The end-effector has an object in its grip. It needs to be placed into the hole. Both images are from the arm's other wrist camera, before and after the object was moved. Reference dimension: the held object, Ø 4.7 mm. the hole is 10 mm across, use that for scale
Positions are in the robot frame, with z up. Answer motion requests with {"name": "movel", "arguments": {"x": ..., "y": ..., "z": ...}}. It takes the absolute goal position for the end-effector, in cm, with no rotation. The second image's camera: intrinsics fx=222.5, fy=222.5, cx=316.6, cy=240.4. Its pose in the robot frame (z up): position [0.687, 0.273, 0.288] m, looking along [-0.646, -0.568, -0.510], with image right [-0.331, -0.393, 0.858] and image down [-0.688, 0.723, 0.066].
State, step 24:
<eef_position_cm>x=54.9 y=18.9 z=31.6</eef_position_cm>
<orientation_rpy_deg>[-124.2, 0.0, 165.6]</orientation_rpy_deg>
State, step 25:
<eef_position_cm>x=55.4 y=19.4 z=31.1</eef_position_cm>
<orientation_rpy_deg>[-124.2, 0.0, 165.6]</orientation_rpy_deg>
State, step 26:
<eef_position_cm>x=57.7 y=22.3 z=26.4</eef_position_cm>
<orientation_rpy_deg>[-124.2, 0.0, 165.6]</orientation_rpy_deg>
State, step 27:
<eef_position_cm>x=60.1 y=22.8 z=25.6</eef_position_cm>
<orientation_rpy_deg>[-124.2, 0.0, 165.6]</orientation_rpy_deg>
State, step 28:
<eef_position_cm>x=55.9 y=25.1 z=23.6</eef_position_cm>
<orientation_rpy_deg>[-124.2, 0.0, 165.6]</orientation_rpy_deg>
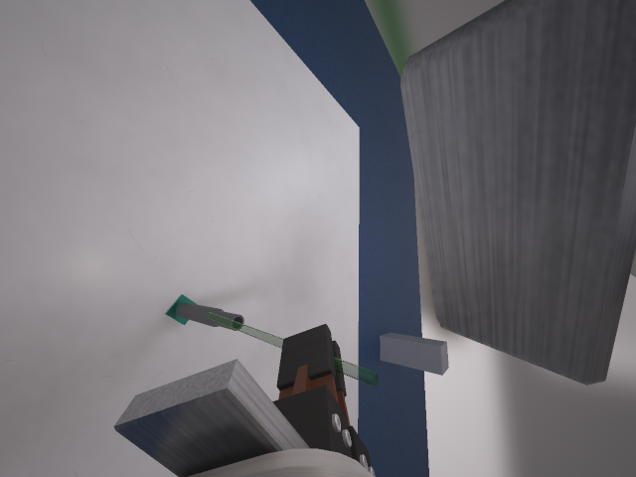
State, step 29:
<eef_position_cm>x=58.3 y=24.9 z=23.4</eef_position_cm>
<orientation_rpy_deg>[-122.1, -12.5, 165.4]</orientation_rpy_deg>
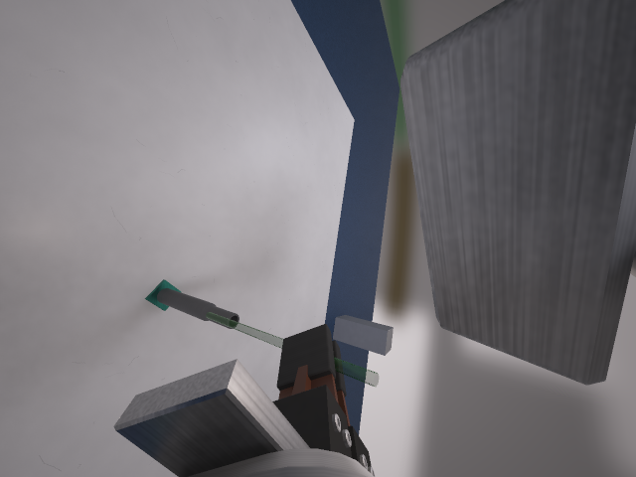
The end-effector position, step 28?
x=55.9 y=25.1 z=23.6

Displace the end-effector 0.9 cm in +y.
{"name": "movel", "arguments": {"x": 58.3, "y": 25.8, "z": 23.4}}

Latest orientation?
[-122.1, -12.5, 165.4]
